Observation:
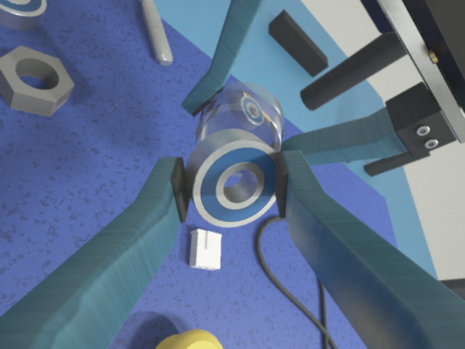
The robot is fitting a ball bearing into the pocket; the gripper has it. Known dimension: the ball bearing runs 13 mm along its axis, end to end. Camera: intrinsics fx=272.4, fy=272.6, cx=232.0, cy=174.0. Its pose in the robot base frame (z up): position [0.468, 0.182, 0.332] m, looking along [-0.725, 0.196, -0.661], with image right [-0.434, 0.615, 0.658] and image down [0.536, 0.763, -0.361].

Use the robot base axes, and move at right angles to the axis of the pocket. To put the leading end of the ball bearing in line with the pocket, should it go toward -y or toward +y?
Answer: +y
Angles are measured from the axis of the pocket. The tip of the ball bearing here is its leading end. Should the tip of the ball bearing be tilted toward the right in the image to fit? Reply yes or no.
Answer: yes
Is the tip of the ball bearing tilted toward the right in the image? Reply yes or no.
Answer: no
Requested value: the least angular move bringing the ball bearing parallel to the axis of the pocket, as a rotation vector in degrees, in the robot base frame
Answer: [-5, 29, -13]
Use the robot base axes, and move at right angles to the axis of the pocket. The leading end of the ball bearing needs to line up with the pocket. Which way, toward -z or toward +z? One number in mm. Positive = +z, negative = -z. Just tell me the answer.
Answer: -3.2
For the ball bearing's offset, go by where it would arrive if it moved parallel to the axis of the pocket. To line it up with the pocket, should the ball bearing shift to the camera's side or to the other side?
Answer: the other side
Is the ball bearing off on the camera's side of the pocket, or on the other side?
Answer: the camera's side
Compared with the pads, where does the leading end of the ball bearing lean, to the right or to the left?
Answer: Left
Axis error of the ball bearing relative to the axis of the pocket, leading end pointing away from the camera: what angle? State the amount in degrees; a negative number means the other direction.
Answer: 18
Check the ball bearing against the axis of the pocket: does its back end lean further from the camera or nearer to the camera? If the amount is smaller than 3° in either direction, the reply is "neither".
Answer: Nearer
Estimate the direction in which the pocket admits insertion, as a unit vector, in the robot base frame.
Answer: [-0.95, -0.24, -0.19]
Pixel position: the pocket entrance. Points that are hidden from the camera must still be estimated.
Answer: (237,144)
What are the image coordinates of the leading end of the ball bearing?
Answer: (228,172)
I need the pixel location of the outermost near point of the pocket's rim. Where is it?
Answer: (245,111)
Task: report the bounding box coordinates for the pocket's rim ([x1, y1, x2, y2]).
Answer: [201, 110, 274, 173]
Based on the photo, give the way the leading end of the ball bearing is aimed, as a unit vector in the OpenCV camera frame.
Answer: [-0.37, -0.43, 0.82]
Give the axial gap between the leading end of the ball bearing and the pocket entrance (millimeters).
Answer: 28.1
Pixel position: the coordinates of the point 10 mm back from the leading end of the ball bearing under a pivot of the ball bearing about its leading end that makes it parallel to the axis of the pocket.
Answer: (224,188)
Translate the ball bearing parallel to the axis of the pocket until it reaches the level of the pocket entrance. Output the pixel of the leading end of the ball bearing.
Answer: (237,136)
